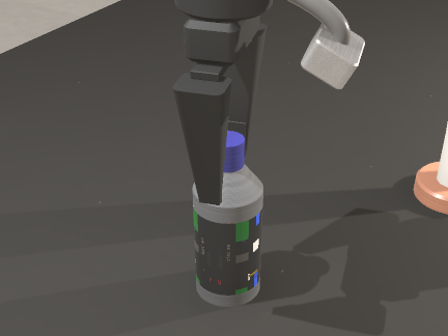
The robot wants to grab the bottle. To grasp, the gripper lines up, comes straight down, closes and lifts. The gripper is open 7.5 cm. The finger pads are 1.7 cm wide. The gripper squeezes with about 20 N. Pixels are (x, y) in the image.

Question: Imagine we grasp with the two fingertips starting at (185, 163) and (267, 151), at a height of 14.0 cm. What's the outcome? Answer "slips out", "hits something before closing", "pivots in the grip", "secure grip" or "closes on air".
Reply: secure grip
